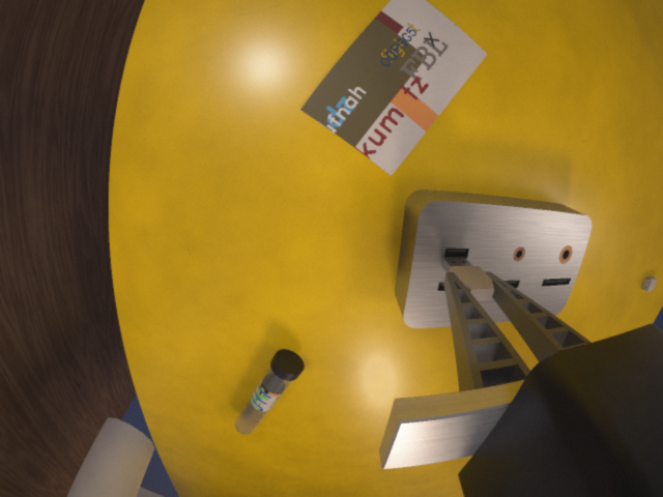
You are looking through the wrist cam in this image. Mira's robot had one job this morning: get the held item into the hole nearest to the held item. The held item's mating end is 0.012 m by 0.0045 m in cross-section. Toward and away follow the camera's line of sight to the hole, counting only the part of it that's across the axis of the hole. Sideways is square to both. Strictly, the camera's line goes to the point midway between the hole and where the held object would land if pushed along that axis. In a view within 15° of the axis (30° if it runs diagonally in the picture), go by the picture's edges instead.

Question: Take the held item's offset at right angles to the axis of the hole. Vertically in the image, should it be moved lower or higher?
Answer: Higher

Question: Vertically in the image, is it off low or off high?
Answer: Low

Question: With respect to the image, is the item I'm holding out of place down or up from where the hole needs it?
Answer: down
